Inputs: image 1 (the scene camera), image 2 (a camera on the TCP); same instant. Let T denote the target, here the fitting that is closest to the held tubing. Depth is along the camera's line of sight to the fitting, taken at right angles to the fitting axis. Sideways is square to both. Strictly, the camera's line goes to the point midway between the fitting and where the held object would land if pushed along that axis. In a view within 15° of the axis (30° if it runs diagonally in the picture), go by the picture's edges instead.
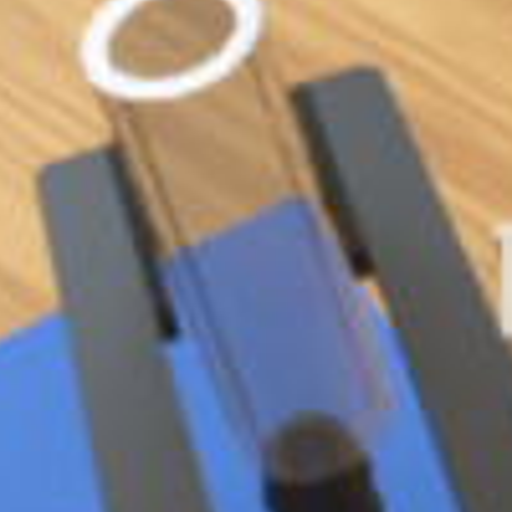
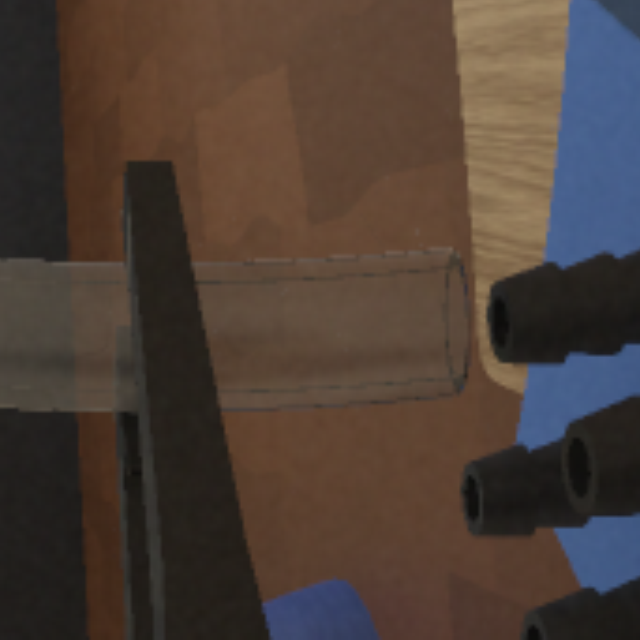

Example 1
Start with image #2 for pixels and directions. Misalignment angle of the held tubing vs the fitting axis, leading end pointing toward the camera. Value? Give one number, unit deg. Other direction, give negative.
5

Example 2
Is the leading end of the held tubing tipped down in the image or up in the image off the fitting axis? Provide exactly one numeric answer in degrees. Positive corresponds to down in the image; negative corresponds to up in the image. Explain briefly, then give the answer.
Leading end at (456, 322)
30 mm back along its center line: (116, 337)
If it were straight, that would be at (115, 347)
The difference has a component of 9.6 px up in the image
At about 10.36 px/mm, that's 9.6 / 10.36 = 0.9 mm
Its rear end leans asin(0.9 / 30) = 2° that way, so its leading end points down in the image
Final answer: 2
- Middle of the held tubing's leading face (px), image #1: (314, 418)
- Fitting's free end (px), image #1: (306, 448)
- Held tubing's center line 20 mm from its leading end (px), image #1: (258, 266)
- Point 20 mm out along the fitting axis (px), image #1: (264, 309)
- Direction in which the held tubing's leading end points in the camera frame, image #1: [0.18, 0.77, 0.61]
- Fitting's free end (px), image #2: (499, 322)
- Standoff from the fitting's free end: 4.4 mm
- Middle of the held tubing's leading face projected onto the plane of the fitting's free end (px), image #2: (503, 315)
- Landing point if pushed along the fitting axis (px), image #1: (323, 447)
